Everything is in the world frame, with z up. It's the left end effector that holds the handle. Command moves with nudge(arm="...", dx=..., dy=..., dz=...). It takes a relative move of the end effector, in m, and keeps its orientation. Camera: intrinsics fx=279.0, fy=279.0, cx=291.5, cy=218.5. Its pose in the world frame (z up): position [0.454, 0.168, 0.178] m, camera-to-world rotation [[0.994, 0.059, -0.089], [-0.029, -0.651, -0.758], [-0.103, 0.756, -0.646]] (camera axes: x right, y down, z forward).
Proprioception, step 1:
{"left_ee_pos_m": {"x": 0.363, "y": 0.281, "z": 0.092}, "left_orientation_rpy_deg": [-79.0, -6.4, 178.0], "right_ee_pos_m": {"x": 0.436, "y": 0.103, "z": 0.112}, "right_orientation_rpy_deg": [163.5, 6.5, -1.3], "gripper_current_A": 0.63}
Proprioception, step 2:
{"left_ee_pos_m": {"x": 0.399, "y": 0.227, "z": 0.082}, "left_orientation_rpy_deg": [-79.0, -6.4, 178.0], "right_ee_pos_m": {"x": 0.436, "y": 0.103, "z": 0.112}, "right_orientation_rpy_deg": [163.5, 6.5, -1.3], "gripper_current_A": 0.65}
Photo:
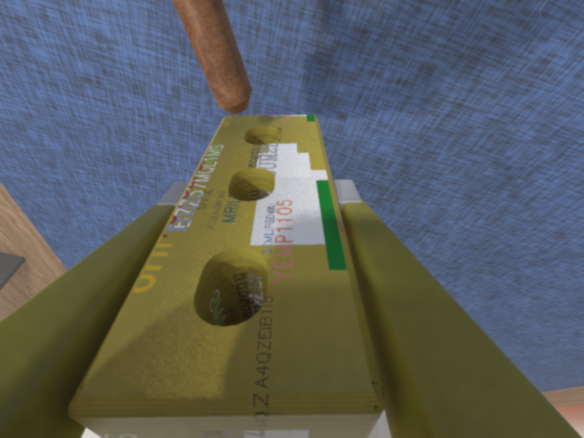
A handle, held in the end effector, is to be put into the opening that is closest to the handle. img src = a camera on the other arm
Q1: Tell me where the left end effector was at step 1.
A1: {"x": 0.363, "y": 0.281, "z": 0.092}
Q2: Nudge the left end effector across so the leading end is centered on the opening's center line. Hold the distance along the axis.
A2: nudge(arm="left", dx=0.007, dy=0.000, dz=-0.001)
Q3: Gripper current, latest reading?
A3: 0.65 A
